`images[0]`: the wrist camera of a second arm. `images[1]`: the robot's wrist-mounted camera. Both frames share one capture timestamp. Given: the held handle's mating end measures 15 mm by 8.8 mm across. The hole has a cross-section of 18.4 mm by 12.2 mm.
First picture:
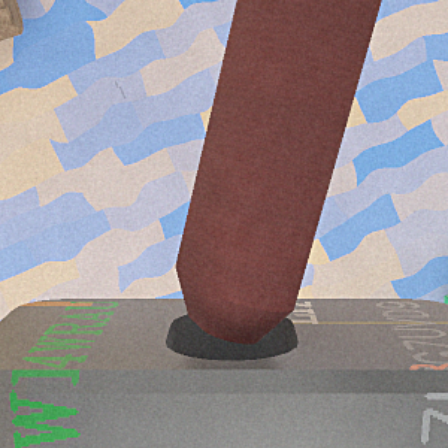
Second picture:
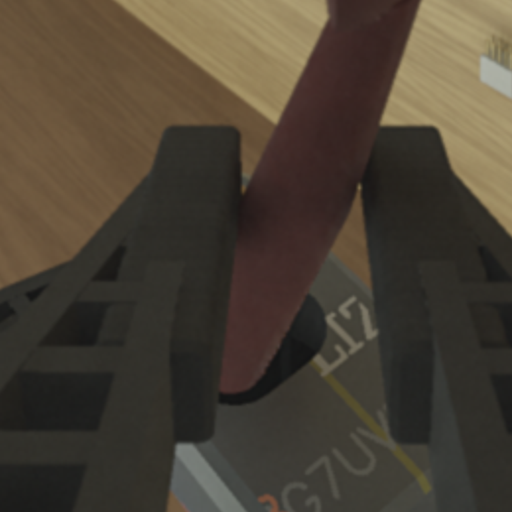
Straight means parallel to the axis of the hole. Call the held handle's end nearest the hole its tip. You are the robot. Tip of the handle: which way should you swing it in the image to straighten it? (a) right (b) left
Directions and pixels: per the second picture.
a
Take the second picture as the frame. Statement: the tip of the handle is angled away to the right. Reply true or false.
false
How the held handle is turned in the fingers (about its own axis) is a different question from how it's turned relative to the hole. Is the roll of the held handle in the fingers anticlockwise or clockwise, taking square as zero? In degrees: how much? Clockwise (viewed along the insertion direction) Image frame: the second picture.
27.9° clockwise
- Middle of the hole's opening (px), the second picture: (256, 341)
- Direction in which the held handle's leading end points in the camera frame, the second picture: [-0.15, 0.49, 0.86]
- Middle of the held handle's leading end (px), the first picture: (222, 327)
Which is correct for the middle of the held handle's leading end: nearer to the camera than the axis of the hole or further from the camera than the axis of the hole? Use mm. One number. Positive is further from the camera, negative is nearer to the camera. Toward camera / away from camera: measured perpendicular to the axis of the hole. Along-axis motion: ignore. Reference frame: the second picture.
-0.3
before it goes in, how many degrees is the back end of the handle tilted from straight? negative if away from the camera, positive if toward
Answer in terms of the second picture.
+11.4°
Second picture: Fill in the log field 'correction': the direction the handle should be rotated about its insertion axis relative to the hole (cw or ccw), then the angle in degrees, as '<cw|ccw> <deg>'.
cw 22.7
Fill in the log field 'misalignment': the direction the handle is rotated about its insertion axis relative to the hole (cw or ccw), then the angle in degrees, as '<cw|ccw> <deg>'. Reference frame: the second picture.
ccw 22.7
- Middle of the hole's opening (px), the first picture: (232, 332)
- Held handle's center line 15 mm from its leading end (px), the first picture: (263, 165)
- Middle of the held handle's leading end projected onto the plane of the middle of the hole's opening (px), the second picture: (239, 345)
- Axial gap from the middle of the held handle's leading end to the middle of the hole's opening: 1.0 mm
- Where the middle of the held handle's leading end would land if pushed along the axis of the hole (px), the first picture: (222, 337)
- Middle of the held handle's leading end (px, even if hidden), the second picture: (239, 341)
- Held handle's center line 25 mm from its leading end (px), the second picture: (270, 266)
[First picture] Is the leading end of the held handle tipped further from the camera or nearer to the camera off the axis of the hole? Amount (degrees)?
0.8° nearer
